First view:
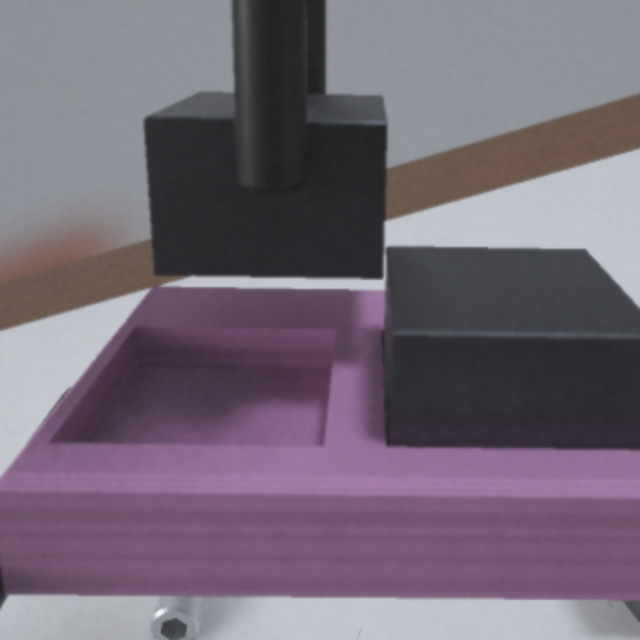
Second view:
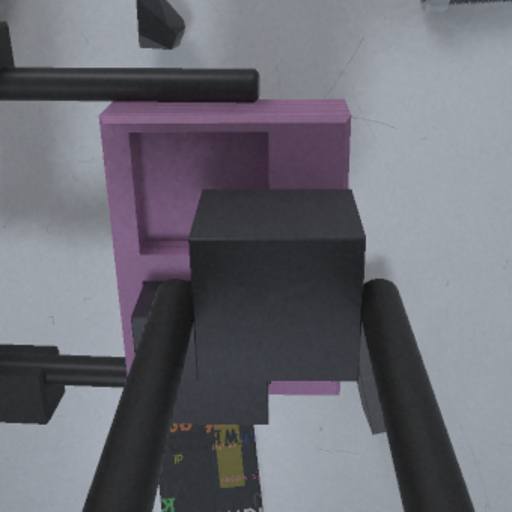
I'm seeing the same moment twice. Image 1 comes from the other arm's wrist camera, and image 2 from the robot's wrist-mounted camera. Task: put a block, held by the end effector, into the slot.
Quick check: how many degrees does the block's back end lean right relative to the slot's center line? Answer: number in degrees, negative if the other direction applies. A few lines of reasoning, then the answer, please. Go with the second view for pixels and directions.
Leading end at x=277, y=253
20 mm back along its center line: x=277, y=305
If it were straight, that would be at x=277, y=305
The difference has a component of 0.0 px left
At about 5.03 px/mm, that's 0.0 / 5.03 = 0.0 mm
Its back end leans asin(0.0 / 20) = 0° that way
Answer: 0
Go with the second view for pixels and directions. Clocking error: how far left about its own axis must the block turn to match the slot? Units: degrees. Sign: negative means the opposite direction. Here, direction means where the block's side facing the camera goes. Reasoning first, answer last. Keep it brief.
Across its leading end, its midline runs from x=205, y=253 to x=348, y=253
Matched to the slot, that would run from x=205, y=253 to x=348, y=253
So it's rolled about 0°
Answer: 0
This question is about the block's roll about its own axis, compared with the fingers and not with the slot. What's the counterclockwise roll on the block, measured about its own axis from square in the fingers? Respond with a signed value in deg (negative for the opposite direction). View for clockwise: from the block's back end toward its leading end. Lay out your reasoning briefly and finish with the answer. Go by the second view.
Across its leading end, its midline runs from x=205, y=253 to x=348, y=253
Square in the fingers, that would run from x=205, y=253 to x=348, y=253
So it's rolled about 0°
Answer: 0
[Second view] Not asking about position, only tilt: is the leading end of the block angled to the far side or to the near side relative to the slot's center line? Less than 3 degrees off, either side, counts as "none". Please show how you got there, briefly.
If it were straight, the block would be seen about 30° from end-on
It's seen about 30° from end-on
Its back end leans 30 - 30 = 0°
Answer: none
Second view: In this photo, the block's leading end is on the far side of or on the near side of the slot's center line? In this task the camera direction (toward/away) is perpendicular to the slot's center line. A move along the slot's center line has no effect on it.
far side
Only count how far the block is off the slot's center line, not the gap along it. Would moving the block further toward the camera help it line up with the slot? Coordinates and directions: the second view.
Yes
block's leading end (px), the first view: x=282, y=243
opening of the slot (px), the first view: x=215, y=377
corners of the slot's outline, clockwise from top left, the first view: x=135, y=326, x=336, y=329, x=324, y=446, x=48, y=443
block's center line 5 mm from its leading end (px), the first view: x=282, y=214
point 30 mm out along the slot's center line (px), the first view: x=205, y=176
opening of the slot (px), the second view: x=201, y=196
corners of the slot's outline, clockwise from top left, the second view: x=128, y=132, x=268, y=131, x=269, y=255, x=139, y=255
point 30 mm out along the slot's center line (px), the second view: x=183, y=258
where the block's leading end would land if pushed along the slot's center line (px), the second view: x=277, y=224
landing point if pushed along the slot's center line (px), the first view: x=284, y=324
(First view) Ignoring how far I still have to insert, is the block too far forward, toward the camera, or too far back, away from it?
It's too far back.
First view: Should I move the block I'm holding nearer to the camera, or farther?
I should move it nearer.
